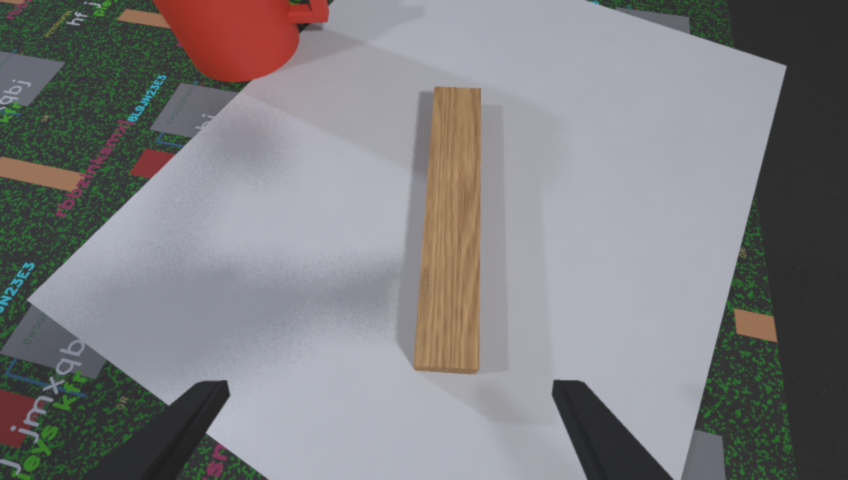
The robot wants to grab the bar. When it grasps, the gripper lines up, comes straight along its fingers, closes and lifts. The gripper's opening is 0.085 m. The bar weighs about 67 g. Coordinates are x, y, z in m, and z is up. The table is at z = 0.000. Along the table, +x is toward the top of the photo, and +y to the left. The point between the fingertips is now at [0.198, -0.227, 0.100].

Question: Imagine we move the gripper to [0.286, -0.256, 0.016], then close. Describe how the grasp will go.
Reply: It's held firmly, and lifts cleanly.
